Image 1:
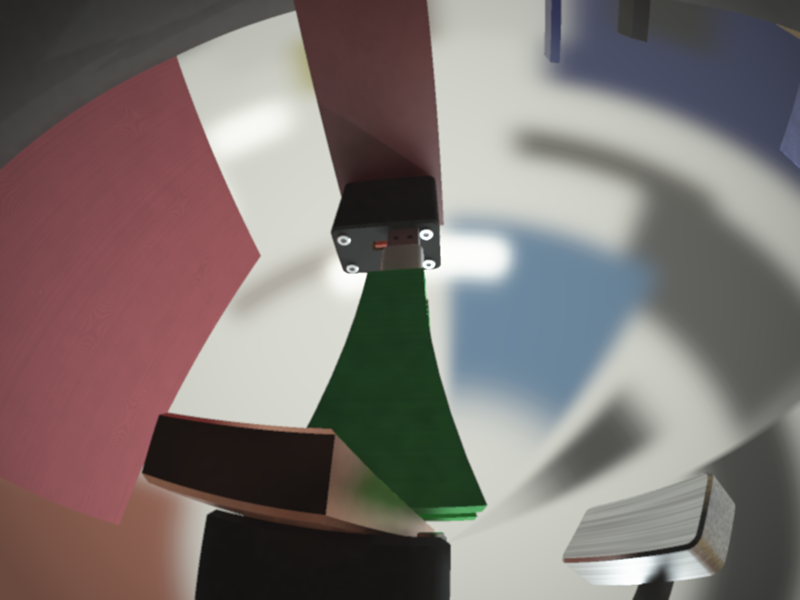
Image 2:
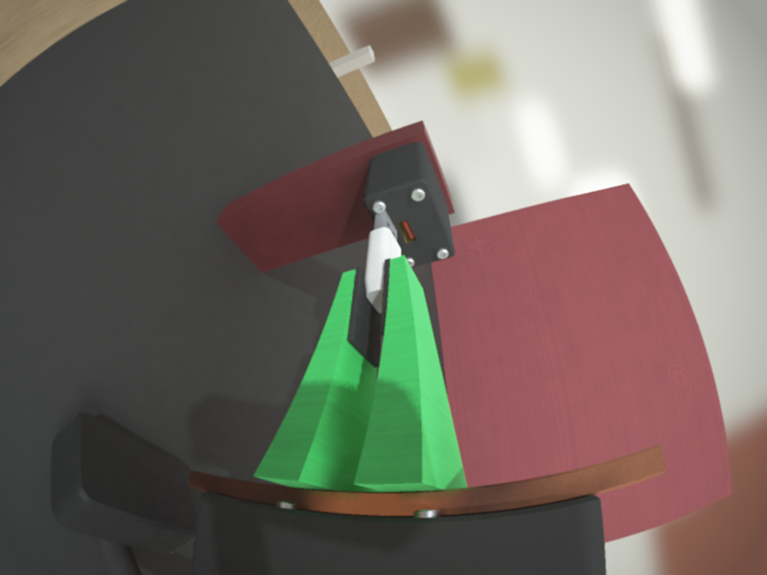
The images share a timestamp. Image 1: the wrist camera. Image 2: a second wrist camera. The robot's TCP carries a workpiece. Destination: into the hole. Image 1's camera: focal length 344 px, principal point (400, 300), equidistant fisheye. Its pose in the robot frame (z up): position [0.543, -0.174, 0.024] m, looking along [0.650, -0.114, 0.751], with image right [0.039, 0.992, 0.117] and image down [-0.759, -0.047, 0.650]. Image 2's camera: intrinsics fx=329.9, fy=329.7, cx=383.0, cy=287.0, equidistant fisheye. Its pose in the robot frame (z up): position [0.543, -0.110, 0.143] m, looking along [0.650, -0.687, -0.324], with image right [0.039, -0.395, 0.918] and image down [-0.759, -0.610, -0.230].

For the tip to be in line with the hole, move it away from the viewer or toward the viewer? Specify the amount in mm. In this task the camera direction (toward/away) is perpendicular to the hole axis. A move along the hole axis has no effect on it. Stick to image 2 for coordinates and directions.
Away, 5 mm
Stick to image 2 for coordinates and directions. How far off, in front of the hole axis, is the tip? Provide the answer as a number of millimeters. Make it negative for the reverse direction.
5
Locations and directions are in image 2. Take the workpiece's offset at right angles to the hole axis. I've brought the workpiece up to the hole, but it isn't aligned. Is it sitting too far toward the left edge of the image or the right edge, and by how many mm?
The left edge, 8 mm
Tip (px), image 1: (404, 232)
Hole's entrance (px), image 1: (386, 245)
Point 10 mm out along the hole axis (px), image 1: (384, 261)
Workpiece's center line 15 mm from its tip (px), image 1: (402, 258)
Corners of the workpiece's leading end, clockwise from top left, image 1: (388, 229), (418, 227), (419, 236), (389, 238)
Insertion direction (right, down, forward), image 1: [0.04, -0.76, 0.65]
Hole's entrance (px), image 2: (406, 232)
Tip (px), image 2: (386, 222)
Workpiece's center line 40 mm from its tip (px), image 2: (382, 298)
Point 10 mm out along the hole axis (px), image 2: (406, 248)
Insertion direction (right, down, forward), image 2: [0.04, -0.76, 0.65]
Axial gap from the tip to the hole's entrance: 0 mm
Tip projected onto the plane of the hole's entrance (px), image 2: (386, 222)
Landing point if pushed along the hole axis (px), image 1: (404, 232)
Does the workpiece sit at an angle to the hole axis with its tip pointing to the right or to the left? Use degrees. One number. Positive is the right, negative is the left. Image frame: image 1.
0
